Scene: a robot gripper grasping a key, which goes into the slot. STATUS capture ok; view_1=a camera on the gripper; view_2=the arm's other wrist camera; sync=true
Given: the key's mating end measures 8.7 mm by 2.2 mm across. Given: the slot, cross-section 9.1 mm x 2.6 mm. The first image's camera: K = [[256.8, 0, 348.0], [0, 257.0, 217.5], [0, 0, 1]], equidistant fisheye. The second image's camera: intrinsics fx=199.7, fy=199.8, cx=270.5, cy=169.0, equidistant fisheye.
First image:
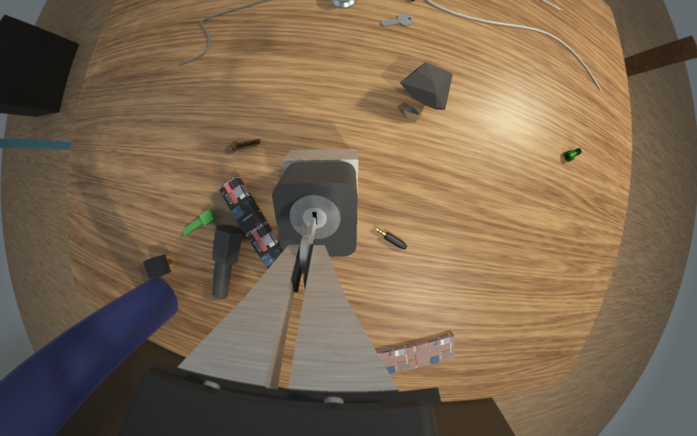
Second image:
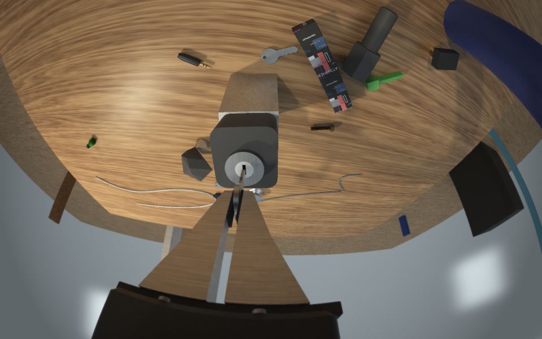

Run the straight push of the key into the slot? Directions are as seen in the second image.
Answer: Yes. It's lined up and straight, so slide it straight in.
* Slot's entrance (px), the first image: [314, 218]
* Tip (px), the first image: [314, 220]
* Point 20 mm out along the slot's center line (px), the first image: [310, 237]
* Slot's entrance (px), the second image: [244, 169]
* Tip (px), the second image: [243, 171]
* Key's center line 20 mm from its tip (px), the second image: [240, 187]
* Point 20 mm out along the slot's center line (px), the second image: [241, 184]
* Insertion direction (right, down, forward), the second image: [0.00, -0.52, 0.86]
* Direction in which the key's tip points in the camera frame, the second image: [-0.01, -0.52, 0.86]
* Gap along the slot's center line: 3.1 mm
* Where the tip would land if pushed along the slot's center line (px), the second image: [244, 169]
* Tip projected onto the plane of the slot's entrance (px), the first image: [314, 218]
